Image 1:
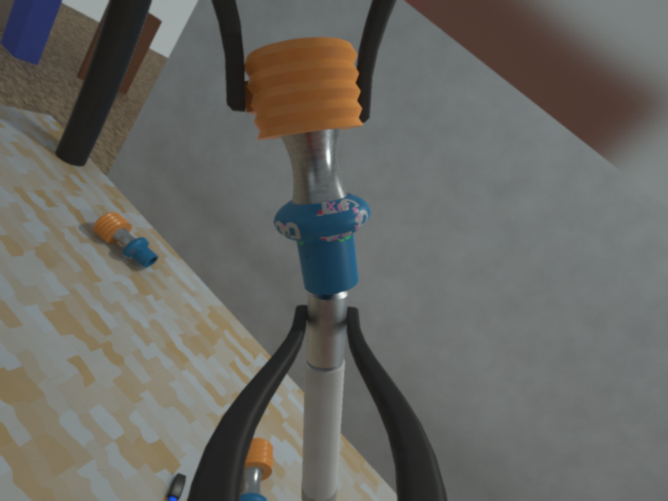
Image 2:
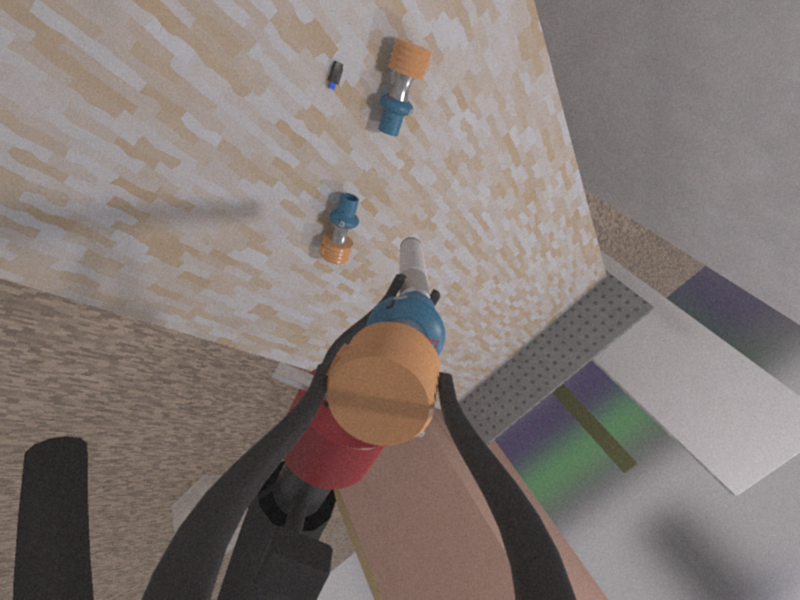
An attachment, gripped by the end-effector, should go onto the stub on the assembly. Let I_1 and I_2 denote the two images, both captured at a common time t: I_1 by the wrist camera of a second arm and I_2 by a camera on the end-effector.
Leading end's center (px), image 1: (331, 282)
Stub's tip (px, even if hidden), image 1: (328, 288)
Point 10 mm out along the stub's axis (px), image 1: (328, 268)
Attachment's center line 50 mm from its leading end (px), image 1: (316, 176)
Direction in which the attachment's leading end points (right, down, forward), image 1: [0.13, 0.94, 0.31]
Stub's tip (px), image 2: (414, 302)
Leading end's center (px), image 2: (414, 311)
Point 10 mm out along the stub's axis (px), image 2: (415, 309)
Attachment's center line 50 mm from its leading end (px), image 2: (399, 348)
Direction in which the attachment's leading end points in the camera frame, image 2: [0.18, -0.34, 0.92]
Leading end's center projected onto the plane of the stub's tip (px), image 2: (414, 308)
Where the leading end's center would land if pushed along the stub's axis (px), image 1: (331, 291)
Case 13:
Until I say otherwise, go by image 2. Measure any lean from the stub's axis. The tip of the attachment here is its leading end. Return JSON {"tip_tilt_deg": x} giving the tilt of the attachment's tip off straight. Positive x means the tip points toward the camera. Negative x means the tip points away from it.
{"tip_tilt_deg": -3}
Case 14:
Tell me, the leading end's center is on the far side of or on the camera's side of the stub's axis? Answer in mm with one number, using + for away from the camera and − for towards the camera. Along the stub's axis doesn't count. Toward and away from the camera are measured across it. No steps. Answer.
3.9
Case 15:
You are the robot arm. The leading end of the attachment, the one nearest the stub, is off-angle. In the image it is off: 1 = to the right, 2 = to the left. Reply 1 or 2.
1
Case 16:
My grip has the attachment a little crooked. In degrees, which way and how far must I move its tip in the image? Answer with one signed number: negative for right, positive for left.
10°
